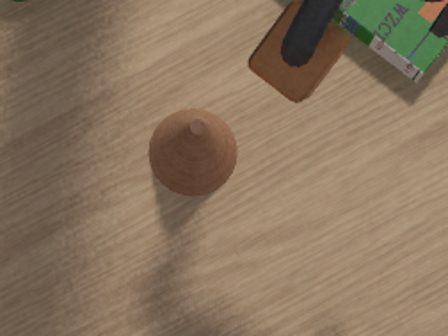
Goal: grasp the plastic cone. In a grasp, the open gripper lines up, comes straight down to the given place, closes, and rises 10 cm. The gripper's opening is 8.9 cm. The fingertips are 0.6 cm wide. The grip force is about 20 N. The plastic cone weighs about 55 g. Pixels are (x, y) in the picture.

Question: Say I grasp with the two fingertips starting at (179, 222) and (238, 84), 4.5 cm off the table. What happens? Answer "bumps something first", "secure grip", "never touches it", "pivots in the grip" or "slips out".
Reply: slips out
